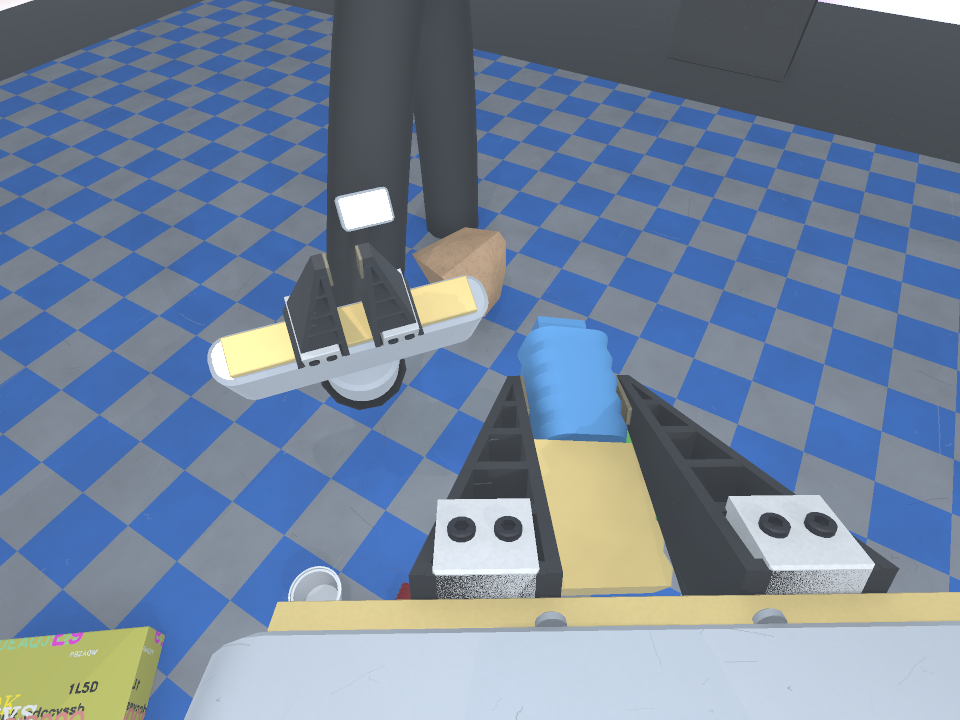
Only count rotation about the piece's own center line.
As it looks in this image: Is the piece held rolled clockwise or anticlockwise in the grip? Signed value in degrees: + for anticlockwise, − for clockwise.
-13
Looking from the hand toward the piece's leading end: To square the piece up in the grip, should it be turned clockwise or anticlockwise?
anticlockwise
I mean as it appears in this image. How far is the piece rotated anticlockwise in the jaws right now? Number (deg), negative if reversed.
-13
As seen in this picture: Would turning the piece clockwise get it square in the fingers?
no
